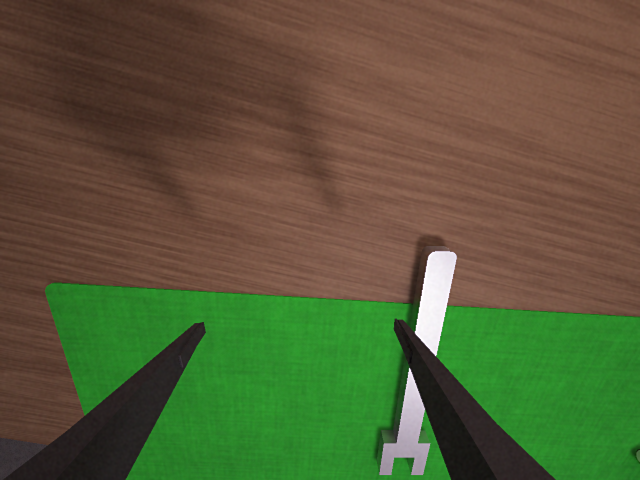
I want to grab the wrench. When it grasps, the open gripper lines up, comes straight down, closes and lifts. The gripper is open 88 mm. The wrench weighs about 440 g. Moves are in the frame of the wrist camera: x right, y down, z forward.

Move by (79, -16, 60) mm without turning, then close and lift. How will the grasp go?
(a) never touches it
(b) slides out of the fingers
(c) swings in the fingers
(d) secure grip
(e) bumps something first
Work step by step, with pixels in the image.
Open fingertips: (355, 274) and (479, 272)
Their height above the table: 5 mm
Way in: clear.
The fingers overlap it by 6 mm from their tips.
Width at the pads: 18 mm
Once gripped, the pads press on it head-on.
Weight: about 440 g
Center of mass: (414, 387), 107 mm horizontally from the middle of where it's gripped
That's more twist than the pads can resist.
Answer: c
